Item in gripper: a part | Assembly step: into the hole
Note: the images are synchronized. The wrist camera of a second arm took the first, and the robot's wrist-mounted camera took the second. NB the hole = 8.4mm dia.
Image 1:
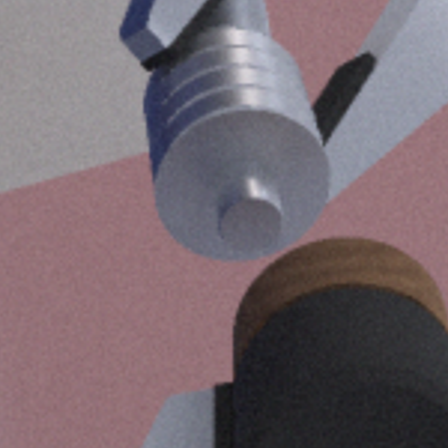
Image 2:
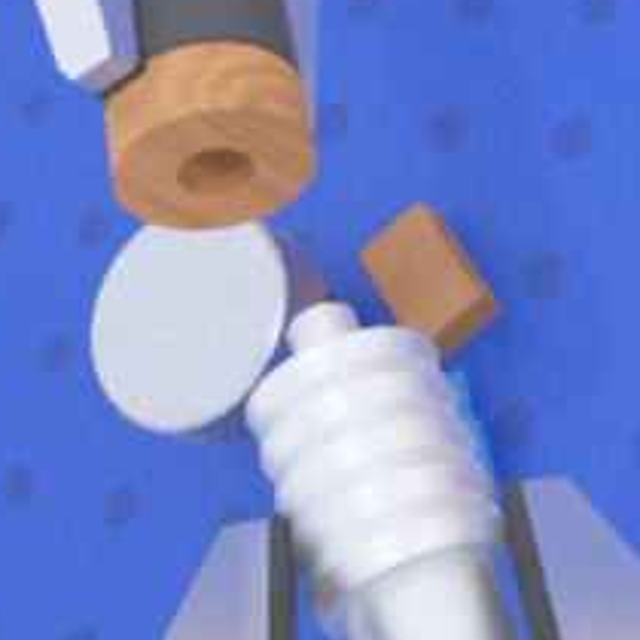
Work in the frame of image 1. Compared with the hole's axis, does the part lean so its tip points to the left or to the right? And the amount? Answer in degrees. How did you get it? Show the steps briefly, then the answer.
Tip at [251, 225]
50 mm back along its center line: [208, 23]
If it were straight, that would be at [244, 55]
The difference has a component of 32.4 px to the left
At about 7.24 px/mm, that's 32.4 / 7.24 = 4.5 mm
Its tail end leans asin(4.5 / 50) = 5° that way, so its tip points to the right
Answer: 5° right

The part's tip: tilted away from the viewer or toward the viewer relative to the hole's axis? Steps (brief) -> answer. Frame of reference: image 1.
Tip at [251, 225]
50 mm back along its center line: [208, 23]
If it were straight, that would be at [244, 55]
The difference has a component of 36.4 px toward the viewer
At about 6.68 px/mm, that's 36.4 / 6.68 = 5.4 mm
Its tail end leans asin(5.4 / 50) = 6° that way, so its tip points away from the viewer
Answer: away

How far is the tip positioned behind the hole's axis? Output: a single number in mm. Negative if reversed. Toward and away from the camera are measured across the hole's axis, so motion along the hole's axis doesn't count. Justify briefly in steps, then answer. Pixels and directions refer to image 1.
Image 1: tip at [251, 225], hole at [341, 333]
Image 2: tip at [319, 322], hole at [216, 172]
Let g be the gap along the axis, d the offset away from image 1's camera, and s the offset to the right in image 1
s ≈ -8.4 mm
In image 1 it looks 13.1 mm out along the axis: 0.53 g - 0.85 d - 0.04 s = 13.1
In image 2 it looks 17.2 mm out along the axis: 0.81 g + 0.36 d - 0.47 s = 17.2
Solving: g = 18.0 mm, d = -3.8 mm
Answer: -3.8

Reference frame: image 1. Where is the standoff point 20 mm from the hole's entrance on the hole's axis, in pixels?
[328, 238]

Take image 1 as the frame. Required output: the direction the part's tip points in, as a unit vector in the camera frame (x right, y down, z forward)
[0.23, 0.38, -0.90]

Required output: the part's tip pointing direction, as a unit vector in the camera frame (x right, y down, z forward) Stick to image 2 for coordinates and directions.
[-0.36, -0.72, 0.59]

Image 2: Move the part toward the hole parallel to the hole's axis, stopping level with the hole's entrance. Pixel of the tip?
[292, 182]

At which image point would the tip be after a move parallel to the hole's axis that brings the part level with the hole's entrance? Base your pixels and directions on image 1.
[255, 311]

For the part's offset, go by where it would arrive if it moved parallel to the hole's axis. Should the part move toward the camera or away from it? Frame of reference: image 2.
toward

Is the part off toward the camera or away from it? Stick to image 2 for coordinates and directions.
away
